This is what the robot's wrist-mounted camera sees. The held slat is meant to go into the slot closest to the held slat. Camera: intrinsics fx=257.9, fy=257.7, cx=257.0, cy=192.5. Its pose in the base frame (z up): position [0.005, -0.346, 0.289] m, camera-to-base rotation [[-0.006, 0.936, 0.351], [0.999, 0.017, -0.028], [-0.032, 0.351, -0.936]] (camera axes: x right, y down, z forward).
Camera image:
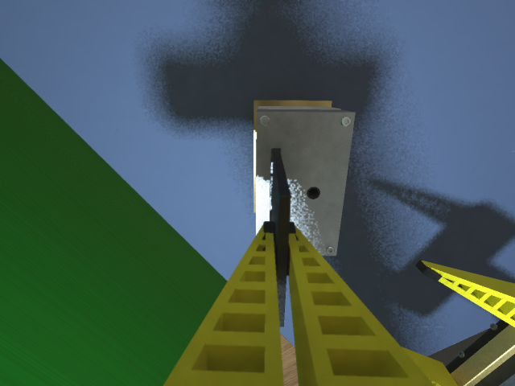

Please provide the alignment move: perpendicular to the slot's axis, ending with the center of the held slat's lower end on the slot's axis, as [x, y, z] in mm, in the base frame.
[1.6, 0.0, 0.0]

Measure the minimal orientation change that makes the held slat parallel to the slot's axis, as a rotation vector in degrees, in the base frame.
[0, 0, 0]

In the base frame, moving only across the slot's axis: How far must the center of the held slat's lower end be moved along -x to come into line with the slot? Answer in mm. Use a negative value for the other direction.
-1.6

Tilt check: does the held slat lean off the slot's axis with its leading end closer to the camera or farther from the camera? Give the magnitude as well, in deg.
0°

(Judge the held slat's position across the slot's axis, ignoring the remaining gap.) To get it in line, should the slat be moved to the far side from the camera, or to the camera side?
To the far side from the camera, 1.6 mm.

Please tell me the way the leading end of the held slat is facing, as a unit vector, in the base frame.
[0.00, 0.00, -1.00]

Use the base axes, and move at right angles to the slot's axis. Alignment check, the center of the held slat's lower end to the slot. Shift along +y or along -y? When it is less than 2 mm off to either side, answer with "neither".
neither

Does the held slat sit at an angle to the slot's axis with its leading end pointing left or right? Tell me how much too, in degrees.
0°
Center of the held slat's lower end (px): (275, 194)
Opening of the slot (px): (274, 192)
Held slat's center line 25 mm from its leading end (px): (276, 209)
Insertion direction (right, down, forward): [0.03, -0.35, 0.94]
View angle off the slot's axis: 21°
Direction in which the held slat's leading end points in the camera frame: [0.03, -0.35, 0.93]
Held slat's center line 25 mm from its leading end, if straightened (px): (276, 209)
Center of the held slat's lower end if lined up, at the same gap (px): (275, 196)
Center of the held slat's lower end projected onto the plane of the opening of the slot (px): (274, 190)
